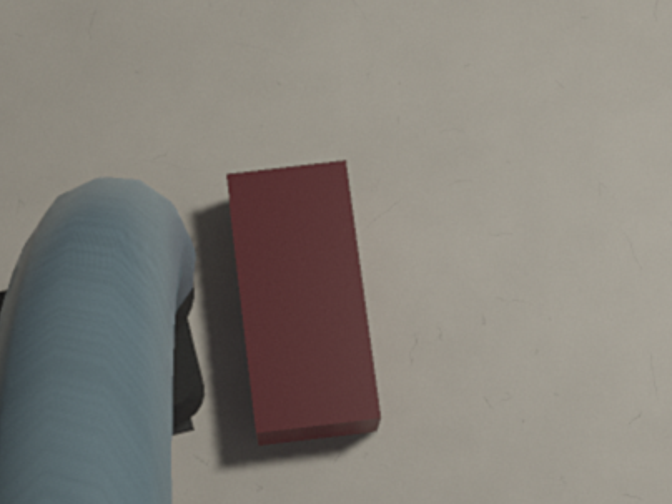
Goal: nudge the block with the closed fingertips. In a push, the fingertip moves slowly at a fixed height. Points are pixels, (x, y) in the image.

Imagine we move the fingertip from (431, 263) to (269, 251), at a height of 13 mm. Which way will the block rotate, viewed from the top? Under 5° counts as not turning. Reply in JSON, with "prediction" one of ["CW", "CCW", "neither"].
{"prediction": "CCW"}
